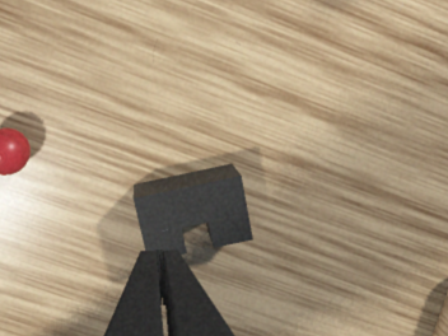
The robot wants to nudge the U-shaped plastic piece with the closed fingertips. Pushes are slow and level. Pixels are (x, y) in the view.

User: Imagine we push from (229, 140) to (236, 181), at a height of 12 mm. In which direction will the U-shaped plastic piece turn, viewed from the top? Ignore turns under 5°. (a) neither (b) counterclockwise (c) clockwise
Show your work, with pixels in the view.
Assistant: In the view, it goes mostly down.
The center of mass is at (190, 208).
The push's line passes right of the center of mass.
Pushing down, right of the center of mass, turns it clockwise.
Answer: c
